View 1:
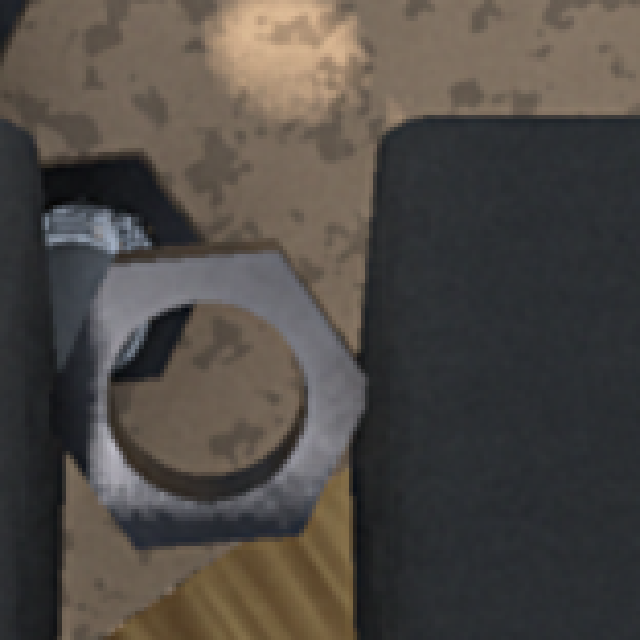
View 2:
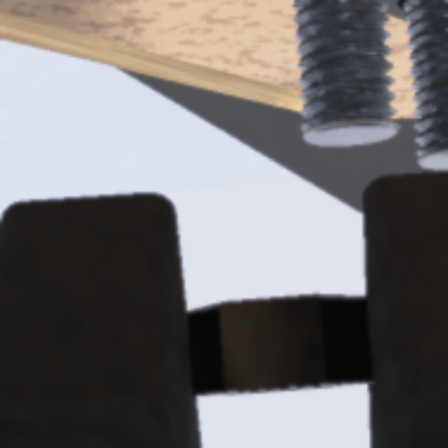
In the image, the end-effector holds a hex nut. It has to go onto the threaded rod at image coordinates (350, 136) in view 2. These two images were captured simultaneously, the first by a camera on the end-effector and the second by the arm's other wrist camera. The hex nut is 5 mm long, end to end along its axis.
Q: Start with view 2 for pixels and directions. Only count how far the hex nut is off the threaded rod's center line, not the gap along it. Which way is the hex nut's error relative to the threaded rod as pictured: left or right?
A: Left
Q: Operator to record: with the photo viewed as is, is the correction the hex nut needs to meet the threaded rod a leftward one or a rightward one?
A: Rightward
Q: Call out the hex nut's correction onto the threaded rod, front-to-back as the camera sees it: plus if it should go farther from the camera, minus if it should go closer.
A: +1.3 mm
